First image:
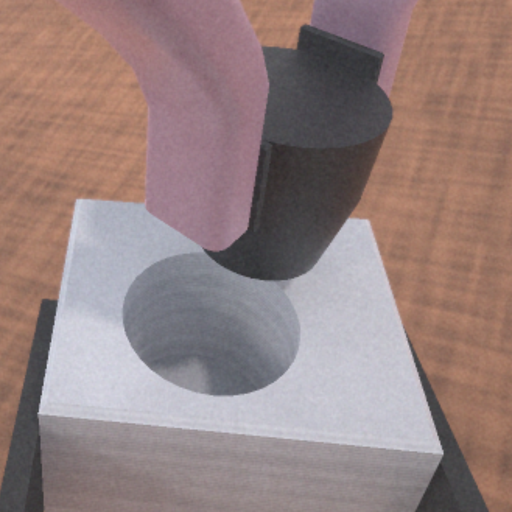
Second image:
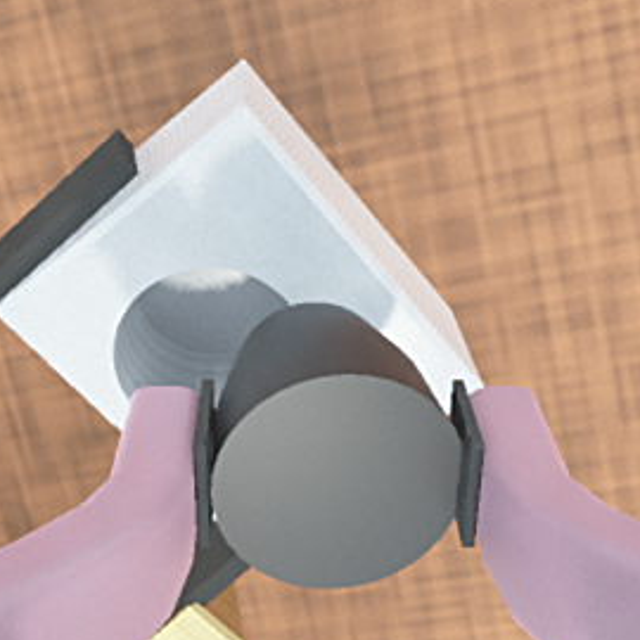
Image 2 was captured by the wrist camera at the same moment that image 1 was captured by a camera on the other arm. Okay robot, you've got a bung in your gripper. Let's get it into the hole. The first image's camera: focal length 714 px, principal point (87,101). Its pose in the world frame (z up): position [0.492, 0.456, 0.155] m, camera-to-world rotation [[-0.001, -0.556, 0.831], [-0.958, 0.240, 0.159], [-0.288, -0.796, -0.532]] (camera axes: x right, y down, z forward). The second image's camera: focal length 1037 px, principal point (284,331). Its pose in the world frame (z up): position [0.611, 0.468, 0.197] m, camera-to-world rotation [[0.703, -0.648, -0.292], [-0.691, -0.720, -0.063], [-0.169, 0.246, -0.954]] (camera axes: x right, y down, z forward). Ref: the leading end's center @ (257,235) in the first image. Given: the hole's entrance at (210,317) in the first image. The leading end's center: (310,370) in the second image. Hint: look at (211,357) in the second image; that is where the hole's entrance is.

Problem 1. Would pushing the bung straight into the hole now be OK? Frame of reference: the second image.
No. Swing the bung's back end 3° left, pivoting on its leading end. Move the bung 12.8 mm left and 1.2 mm away from the camera. Then slide it straight in.
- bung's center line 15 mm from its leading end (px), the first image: (274,156)
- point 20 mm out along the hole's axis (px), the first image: (224,216)
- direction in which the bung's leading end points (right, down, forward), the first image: [-0.04, 0.85, 0.52]
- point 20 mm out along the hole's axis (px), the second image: (206,439)
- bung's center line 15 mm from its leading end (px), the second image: (326,433)
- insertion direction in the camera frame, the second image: [-0.04, -0.44, 0.90]
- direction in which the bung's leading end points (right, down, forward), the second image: [-0.09, -0.44, 0.89]
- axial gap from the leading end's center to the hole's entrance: 6.7 mm
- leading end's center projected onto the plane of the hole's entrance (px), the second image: (307,346)
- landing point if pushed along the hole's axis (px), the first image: (251,265)
